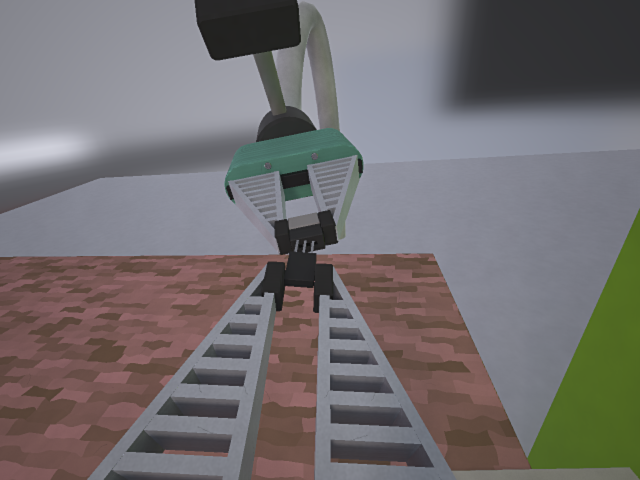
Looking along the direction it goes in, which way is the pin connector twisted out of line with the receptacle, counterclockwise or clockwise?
It's twisted 10° clockwise out of line.
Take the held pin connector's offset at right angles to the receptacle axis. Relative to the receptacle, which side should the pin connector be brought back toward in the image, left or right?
Right
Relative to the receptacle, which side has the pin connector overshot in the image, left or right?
Left
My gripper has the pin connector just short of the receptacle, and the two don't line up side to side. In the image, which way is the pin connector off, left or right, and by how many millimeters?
Left, 1.0 mm
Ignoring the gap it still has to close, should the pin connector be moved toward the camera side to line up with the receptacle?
No
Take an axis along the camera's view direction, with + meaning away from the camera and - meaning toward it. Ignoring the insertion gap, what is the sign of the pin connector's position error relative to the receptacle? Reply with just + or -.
-
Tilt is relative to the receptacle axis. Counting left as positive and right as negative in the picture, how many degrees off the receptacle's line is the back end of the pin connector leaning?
13°
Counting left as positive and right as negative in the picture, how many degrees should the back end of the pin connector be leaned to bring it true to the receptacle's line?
-13°
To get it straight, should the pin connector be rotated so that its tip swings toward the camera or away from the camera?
Away from the camera
